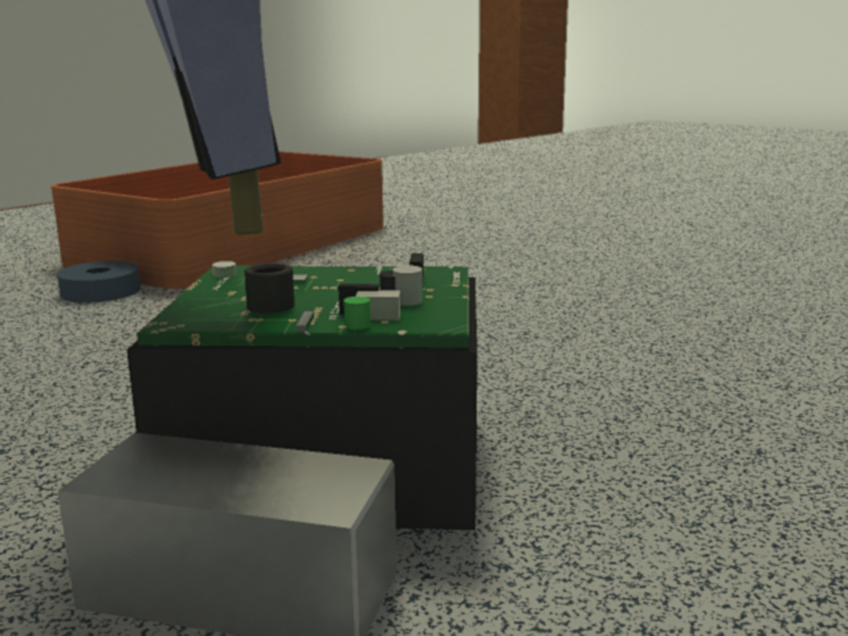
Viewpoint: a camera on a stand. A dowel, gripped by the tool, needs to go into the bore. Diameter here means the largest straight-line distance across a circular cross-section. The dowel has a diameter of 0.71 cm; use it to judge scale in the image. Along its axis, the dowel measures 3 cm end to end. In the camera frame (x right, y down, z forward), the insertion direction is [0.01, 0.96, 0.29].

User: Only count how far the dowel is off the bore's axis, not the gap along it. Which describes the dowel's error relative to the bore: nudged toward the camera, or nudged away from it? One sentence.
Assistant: It's nudged toward the camera.

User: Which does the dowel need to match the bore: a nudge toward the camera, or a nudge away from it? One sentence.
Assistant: It needs a nudge away from the camera.

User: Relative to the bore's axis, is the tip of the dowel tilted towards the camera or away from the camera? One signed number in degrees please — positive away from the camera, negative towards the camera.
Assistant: -10

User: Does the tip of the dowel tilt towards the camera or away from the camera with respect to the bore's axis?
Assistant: Towards

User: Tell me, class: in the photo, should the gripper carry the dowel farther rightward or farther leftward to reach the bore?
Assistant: It should carry it farther rightward.

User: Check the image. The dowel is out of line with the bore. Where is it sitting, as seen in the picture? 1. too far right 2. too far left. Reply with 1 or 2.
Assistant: 2

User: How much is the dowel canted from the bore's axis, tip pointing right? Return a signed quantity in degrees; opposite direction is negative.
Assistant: 2

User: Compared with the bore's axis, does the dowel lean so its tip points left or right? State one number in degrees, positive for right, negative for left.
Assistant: 2

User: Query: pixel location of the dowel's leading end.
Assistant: (249, 233)

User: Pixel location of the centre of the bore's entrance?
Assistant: (268, 268)

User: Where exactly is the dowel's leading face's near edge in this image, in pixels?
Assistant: (249, 234)

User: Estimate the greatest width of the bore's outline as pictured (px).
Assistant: 30 px

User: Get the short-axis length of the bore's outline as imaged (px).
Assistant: 7 px

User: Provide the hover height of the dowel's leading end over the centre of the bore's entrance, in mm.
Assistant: 9.8 mm

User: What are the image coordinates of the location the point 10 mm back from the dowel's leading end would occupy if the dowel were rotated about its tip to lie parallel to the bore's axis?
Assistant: (246, 193)

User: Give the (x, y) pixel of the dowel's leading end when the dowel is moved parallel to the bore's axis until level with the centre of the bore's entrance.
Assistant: (251, 272)
